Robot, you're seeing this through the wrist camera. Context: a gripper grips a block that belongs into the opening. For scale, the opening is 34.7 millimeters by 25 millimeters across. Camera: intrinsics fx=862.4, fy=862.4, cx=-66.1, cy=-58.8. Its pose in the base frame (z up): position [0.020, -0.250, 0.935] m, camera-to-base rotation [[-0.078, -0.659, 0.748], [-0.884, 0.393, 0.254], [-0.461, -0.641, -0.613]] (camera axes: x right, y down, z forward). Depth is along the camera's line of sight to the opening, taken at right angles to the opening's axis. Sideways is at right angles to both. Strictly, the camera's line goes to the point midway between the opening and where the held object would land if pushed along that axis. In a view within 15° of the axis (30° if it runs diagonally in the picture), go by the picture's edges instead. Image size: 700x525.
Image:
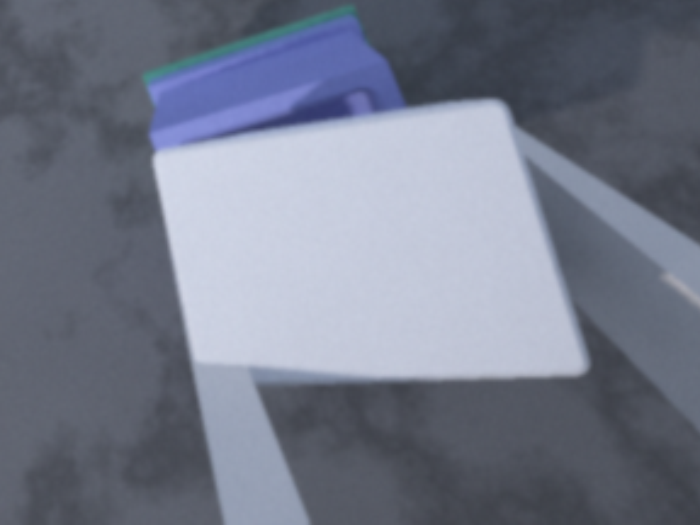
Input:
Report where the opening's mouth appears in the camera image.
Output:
[298, 186]

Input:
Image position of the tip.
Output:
[365, 191]

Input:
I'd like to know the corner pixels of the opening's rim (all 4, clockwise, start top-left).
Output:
[178, 148], [371, 90], [428, 227], [229, 277]

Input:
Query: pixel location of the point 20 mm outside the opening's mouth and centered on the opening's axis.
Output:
[311, 225]

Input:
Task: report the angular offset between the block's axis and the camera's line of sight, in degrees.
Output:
5°

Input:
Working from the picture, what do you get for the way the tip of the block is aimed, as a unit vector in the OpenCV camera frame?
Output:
[0.46, 0.17, 0.87]

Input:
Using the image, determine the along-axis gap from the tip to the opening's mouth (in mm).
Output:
13.3 mm

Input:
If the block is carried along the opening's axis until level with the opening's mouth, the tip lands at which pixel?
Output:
[352, 167]

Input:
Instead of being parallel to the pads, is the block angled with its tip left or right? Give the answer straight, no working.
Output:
Right

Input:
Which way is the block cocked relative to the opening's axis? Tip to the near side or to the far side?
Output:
Far side

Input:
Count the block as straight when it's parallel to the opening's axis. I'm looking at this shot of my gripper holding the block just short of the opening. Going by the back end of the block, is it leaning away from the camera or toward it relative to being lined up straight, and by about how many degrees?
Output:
Toward the camera, 15°

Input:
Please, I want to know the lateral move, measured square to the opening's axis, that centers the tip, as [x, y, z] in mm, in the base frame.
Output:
[0.0, 9.6, -0.5]

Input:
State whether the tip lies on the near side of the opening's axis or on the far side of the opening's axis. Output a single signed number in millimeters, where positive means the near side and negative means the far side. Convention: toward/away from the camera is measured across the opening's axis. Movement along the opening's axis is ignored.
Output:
0.4

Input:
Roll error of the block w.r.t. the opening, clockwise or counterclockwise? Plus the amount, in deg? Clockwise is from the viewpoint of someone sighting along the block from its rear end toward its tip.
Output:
Clockwise, 7°

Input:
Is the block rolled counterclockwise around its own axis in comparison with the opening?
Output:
No

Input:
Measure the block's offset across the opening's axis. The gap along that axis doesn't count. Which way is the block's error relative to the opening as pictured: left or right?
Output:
Right

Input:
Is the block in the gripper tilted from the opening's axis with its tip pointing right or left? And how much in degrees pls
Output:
Right, 5°

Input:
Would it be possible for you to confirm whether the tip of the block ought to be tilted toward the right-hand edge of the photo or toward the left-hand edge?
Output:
It ought to be tilted toward the left-hand edge.

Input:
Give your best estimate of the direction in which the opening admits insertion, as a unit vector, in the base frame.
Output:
[0.71, -0.04, -0.70]

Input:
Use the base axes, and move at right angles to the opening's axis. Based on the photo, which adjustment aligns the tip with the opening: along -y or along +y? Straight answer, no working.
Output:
+y
